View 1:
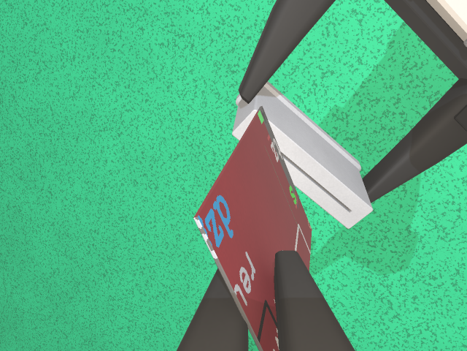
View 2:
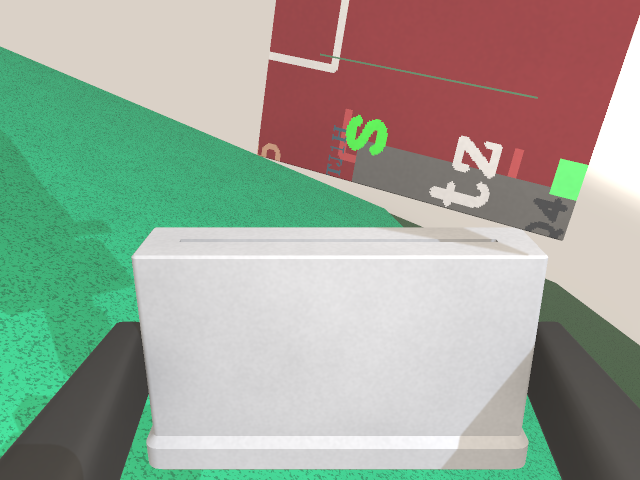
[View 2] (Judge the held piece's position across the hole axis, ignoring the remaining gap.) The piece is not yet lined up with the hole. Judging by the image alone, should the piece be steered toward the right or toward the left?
Toward the left

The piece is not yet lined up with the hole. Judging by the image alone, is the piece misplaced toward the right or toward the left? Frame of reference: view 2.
Toward the right

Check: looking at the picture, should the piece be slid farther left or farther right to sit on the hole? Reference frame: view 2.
Farther left

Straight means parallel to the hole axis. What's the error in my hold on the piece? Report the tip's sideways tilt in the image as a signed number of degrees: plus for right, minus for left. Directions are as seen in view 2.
-9°

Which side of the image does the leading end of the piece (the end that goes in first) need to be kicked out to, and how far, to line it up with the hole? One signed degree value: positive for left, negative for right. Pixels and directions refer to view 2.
-9°

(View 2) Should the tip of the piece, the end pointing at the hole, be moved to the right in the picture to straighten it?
Yes

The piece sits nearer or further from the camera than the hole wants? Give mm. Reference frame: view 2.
Further, 2 mm.

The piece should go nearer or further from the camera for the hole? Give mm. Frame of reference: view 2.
Nearer, 2 mm.
